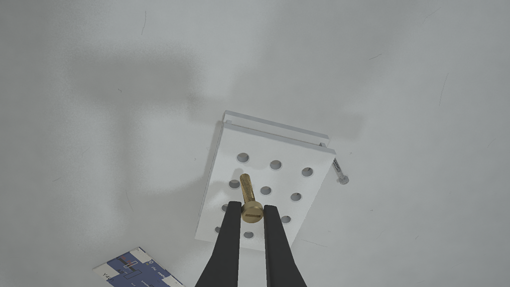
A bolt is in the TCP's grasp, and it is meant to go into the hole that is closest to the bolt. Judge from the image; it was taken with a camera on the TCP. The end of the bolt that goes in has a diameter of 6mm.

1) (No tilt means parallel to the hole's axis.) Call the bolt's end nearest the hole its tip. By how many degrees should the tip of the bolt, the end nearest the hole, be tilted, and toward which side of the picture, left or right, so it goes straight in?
7.8° to the right
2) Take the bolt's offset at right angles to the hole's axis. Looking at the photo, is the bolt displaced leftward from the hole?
No
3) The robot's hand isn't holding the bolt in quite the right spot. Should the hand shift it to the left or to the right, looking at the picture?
It should shift it to the left.
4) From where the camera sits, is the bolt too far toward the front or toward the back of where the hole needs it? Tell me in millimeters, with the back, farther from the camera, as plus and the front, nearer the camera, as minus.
+3.9 mm
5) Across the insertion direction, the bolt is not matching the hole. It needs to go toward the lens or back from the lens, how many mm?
Toward the lens, 3.9 mm.
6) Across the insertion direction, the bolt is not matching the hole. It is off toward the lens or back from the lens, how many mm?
Back from the lens, 3.9 mm.
